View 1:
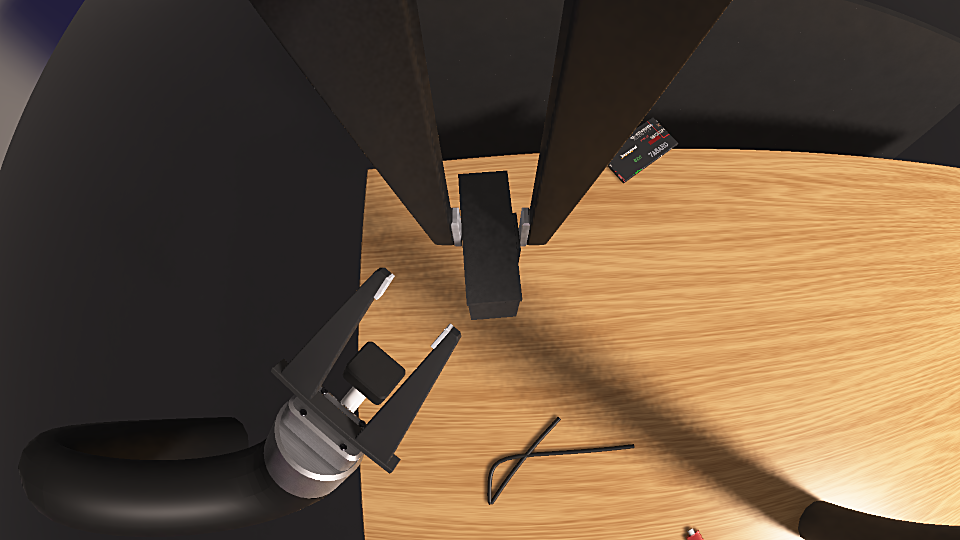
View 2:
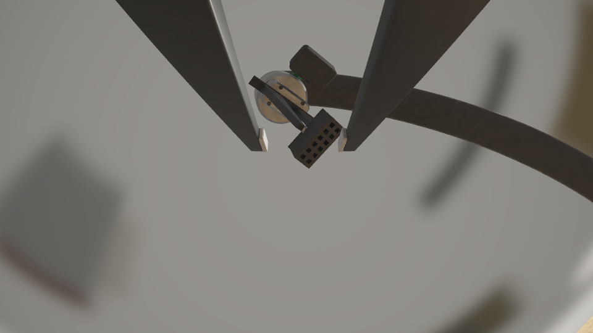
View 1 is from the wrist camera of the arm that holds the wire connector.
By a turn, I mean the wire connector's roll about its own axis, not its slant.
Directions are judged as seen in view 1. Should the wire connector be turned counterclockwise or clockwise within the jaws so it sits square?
clockwise
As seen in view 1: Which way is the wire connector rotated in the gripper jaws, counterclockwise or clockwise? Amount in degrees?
counterclockwise, 5°
